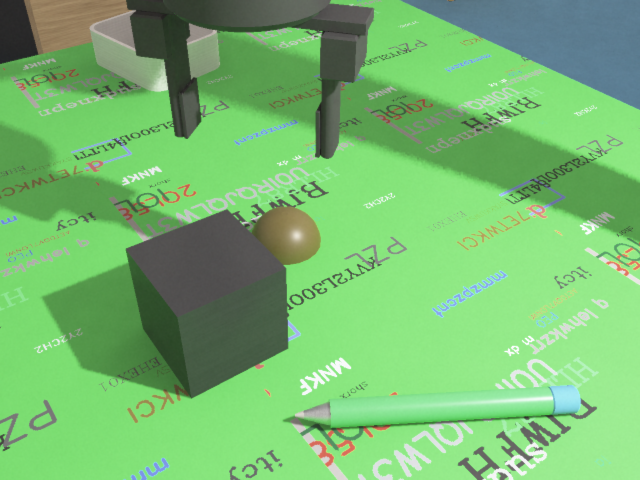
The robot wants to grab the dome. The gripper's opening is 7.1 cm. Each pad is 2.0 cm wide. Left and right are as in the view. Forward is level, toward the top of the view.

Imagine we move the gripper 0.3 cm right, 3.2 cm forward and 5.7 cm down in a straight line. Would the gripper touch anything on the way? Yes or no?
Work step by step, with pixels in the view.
Path of the gripper's tip: (256, 139) to (269, 190)
Height above the table: 10.3 cm to 4.6 cm
Nothing is in the way.
Answer: No
